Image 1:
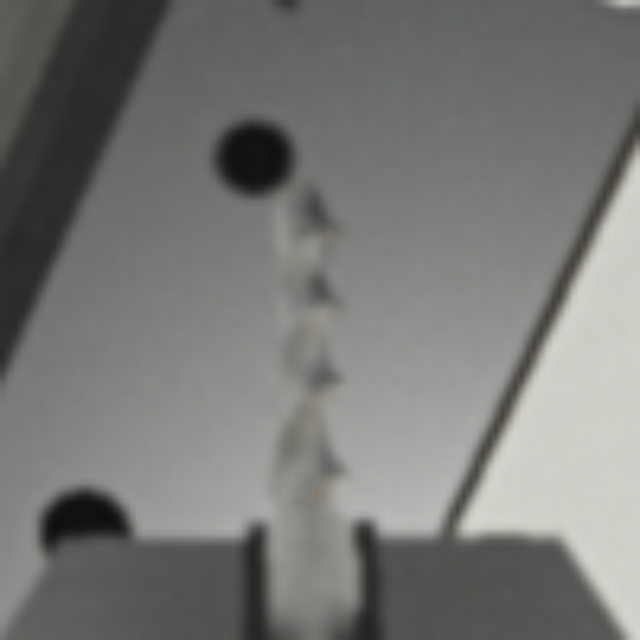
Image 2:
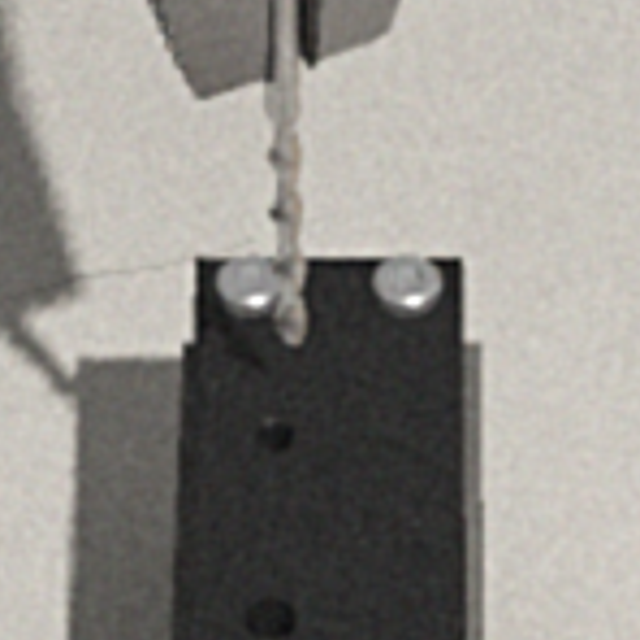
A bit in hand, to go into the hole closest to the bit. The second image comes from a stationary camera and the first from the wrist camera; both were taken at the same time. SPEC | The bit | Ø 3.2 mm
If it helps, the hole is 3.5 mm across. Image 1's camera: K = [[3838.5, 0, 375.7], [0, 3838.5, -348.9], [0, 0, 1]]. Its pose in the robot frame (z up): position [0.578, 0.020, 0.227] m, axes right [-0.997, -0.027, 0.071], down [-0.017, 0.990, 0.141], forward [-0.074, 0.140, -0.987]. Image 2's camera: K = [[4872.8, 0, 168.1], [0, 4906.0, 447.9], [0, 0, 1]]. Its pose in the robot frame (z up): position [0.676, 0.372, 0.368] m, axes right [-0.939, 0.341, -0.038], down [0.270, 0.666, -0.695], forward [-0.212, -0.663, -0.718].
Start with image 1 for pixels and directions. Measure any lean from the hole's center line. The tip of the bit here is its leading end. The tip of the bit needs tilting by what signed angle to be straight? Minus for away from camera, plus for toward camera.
-3°
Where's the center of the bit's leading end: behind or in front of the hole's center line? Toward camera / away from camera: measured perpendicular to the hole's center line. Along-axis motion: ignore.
in front
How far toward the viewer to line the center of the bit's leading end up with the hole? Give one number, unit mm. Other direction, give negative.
-1.6
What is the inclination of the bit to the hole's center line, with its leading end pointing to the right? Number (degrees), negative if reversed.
1
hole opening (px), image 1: [254, 158]
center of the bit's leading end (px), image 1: [308, 205]
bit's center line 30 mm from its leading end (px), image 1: [310, 516]
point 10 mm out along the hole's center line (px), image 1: [256, 229]
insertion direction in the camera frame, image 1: [-0.04, -0.21, 0.98]
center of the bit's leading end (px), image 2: [288, 334]
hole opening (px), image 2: [274, 435]
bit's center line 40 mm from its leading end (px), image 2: [281, 48]
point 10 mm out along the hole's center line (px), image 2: [272, 364]
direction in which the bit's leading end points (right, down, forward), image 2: [0.04, 0.59, 0.81]
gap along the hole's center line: 11.4 mm
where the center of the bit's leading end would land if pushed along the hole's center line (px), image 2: [291, 414]
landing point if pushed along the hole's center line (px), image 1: [302, 125]
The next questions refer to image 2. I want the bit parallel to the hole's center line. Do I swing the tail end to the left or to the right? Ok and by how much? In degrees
0°
